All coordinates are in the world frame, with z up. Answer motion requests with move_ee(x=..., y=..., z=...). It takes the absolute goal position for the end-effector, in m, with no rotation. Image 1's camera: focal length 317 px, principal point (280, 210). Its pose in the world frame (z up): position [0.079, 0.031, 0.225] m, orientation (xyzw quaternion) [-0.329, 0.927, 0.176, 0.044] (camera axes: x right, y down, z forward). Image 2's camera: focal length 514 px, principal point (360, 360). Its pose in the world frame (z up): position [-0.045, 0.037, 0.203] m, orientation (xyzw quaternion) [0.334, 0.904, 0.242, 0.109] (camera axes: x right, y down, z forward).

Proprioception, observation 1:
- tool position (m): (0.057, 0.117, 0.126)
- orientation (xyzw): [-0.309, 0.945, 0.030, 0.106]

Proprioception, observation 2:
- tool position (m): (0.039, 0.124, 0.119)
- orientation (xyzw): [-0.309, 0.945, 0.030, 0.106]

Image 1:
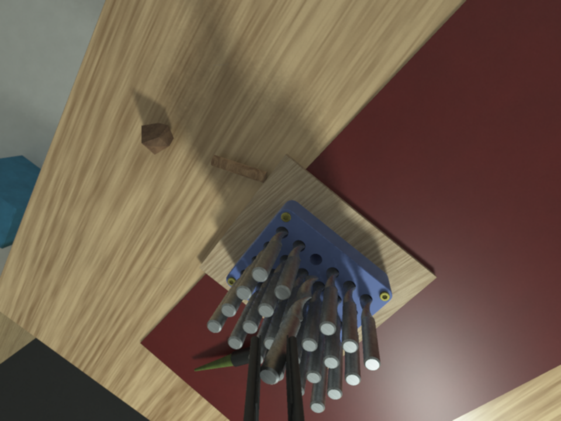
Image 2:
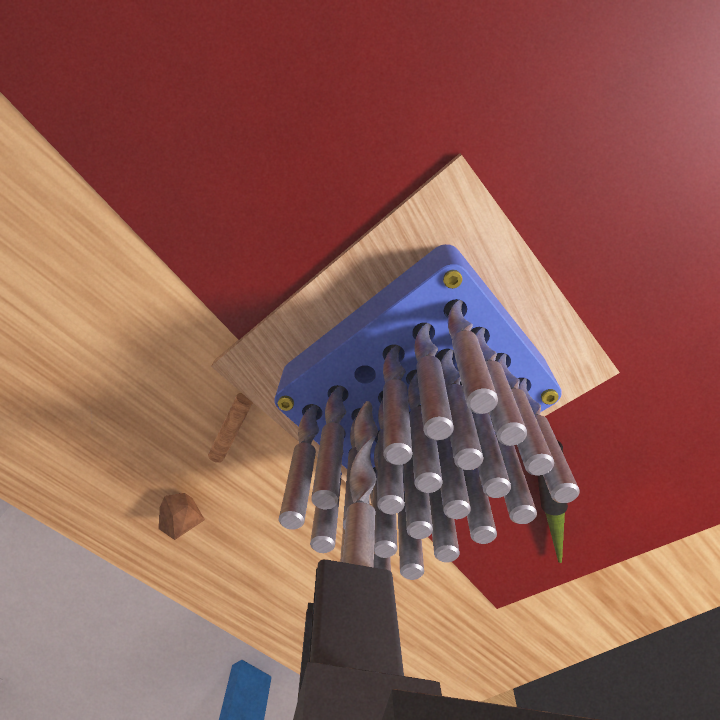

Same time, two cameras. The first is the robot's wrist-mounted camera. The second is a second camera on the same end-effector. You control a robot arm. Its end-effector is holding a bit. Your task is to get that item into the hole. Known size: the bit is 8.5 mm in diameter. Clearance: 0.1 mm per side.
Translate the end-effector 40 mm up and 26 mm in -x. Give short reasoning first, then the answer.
Now at (0.039, 0.124, 0.119)
Move by (-0.026, 0.000, 0.040)
x: 0.039 - 0.026 = 0.013
y: 0.124 + 0.000 = 0.124
z: 0.119 + 0.040 = 0.159
So: move_ee(x=0.013, y=0.124, z=0.159)

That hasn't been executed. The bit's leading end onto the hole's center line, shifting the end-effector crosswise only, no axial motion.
move_ee(x=0.040, y=0.123, z=0.119)
